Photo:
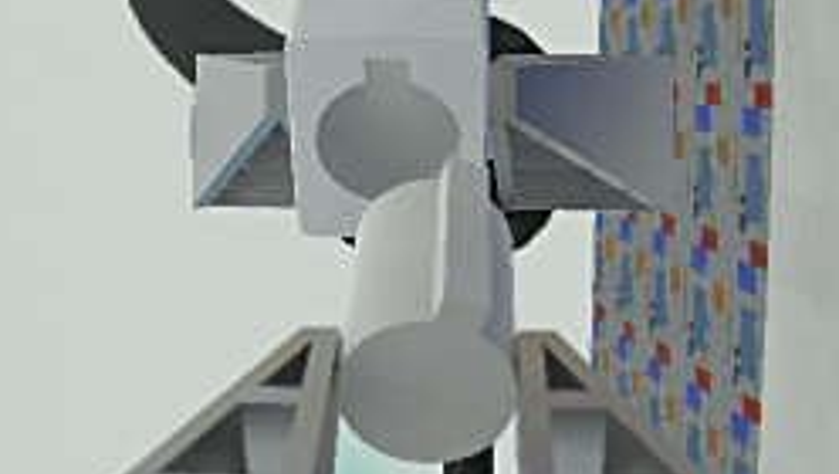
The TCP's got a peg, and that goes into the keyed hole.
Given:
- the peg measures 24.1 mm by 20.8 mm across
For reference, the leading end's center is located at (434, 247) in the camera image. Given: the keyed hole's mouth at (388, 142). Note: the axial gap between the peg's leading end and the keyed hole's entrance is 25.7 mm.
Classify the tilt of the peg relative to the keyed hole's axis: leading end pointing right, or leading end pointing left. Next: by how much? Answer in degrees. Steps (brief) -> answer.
Leading end at (434, 247)
30 mm back along its center line: (427, 387)
If it were straight, that would be at (428, 406)
The difference has a component of 2.6 px left
At about 8.69 px/mm, that's 2.6 / 8.69 = 0.3 mm
Its back end leans asin(0.3 / 30) = 1° that way, so its leading end points right
So: right, 1°
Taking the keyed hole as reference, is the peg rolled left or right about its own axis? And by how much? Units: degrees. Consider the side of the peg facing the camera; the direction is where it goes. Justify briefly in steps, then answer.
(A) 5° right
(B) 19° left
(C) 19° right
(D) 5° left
Across its leading end, its midline runs from (360, 224) to (506, 269)
Matched to the keyed hole, that would run from (356, 245) to (511, 248)
So it's rolled about 19° right
So: C
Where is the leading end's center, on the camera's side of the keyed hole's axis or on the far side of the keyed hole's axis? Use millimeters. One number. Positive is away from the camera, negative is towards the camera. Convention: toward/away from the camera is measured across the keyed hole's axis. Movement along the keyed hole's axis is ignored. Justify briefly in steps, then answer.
Leading end at (434, 247), keyed hole at (388, 142)
Gap along the axis ≈ 25.7 mm
Pushed straight in, it lands at (438, 139)
Its miss has a component of 7.0 px towards the camera
Scale that way ≈ 5.65 px/mm
Offset = 7.0 / 5.65 = 1.2 mm
So: -1.2
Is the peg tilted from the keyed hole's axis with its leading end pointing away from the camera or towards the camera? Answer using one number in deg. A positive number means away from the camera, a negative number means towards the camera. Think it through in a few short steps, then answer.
If it were straight, the peg would be seen about 38° from end-on
It's seen about 33° from end-on
Its back end leans 38 - 33 = 5° towards the camera, so its leading end points away from the camera
So: 5
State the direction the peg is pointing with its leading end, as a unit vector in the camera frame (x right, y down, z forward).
[-0.01, -0.48, 0.87]
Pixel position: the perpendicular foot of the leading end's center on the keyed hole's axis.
(378, 250)
